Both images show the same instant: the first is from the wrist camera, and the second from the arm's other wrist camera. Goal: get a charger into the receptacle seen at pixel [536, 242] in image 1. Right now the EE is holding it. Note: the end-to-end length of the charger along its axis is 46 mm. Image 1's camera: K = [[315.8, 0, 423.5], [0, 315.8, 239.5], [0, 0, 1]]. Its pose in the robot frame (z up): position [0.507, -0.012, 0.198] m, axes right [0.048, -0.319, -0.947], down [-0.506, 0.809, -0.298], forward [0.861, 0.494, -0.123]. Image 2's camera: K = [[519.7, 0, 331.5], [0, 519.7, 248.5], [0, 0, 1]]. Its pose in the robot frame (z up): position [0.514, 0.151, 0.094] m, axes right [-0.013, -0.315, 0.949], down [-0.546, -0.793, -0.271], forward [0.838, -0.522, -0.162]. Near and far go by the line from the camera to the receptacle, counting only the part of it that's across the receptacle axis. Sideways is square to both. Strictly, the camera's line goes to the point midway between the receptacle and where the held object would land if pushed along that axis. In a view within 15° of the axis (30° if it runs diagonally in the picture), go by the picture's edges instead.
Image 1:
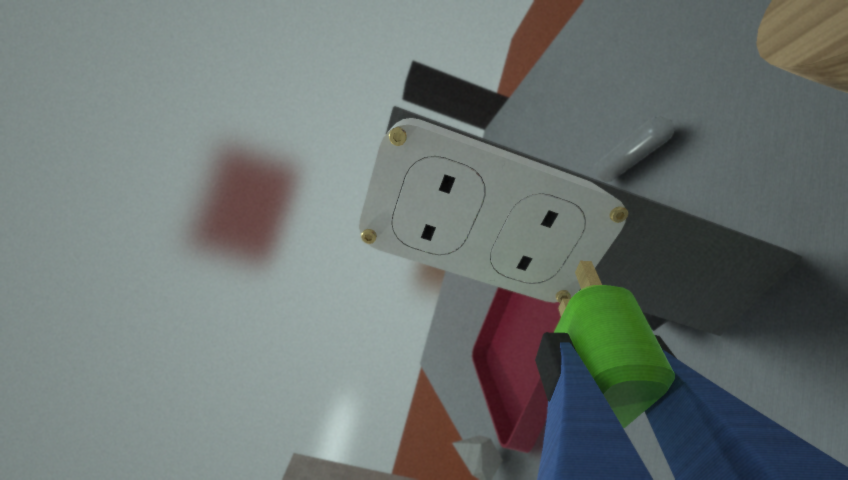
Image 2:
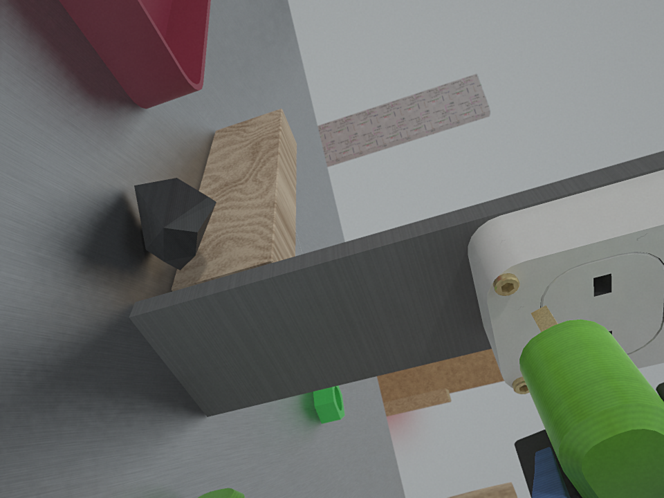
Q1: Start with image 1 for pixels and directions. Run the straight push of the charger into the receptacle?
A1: No. Tilt the charger's tail end 11° right and 10° closer to the camera, pivoting on its tip. Turn it 18° clockwise, as seen from its tail end. Shift the charger 2.8 mm left and 16.7 mm closer to the camera. Then push it straight in.
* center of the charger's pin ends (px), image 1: (573, 285)
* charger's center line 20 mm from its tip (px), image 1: (589, 329)
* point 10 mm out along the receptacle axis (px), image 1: (543, 253)
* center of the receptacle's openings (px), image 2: (603, 314)
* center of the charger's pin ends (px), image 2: (564, 349)
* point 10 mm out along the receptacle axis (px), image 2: (620, 341)
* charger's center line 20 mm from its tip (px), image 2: (596, 403)
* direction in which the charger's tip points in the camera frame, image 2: [0.07, -0.39, 0.92]
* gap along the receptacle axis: 14.2 mm
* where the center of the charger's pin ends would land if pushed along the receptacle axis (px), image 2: (544, 310)
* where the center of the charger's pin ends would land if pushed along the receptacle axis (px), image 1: (560, 266)
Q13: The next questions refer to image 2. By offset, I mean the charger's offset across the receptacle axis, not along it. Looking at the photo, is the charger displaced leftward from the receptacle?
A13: Yes
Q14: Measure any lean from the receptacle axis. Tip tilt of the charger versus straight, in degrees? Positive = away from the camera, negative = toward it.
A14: +14°
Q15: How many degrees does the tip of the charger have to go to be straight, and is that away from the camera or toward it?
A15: 14°, toward the camera
